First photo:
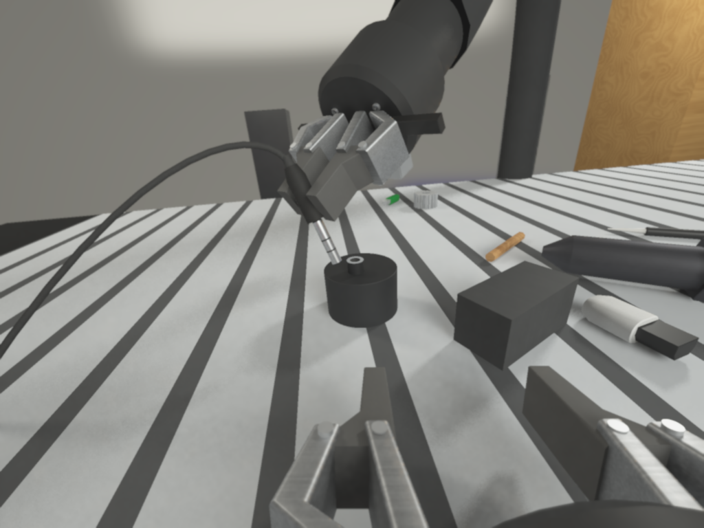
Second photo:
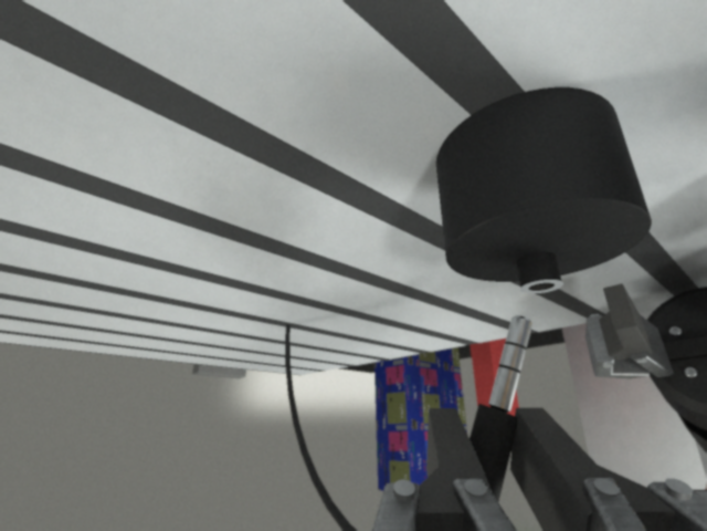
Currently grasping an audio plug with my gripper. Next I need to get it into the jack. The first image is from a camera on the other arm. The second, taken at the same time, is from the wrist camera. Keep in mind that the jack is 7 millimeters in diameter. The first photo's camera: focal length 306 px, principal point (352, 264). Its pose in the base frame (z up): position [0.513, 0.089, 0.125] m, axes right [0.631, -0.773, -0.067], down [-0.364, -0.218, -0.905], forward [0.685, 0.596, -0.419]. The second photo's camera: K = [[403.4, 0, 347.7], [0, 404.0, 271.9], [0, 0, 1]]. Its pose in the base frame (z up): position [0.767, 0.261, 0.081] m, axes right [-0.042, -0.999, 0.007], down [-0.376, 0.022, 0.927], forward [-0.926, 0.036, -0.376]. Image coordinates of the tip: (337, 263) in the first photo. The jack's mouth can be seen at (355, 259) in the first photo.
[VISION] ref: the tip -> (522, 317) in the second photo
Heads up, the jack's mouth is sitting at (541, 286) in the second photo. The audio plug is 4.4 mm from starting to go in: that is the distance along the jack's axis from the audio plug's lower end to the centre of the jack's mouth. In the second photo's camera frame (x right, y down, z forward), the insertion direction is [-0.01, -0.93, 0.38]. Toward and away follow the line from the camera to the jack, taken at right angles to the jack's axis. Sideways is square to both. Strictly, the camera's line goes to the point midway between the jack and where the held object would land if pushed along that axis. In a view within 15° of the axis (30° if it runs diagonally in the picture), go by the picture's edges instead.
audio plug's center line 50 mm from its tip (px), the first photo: (301, 188)
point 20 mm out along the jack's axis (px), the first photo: (353, 231)
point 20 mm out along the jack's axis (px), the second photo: (555, 357)
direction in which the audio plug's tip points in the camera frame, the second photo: [0.34, -0.91, 0.22]
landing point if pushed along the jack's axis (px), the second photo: (520, 304)
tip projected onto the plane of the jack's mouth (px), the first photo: (338, 269)
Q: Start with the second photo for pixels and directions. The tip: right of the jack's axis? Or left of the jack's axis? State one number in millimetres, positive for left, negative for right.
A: 7
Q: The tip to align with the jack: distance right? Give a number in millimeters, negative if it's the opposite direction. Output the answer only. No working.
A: 7
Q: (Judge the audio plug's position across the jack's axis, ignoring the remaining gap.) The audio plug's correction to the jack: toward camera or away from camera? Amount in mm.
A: Toward camera, 16 mm.
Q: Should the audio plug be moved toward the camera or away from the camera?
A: toward the camera
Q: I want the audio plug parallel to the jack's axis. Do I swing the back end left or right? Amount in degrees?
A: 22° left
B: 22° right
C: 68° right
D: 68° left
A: B
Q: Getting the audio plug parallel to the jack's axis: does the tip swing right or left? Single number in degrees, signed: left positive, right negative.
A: 22
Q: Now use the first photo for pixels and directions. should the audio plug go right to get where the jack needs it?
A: yes
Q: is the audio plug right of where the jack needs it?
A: no
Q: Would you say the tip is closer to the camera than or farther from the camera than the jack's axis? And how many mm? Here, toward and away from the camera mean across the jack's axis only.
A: closer, 13 mm
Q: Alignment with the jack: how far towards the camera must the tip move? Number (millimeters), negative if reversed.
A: -13
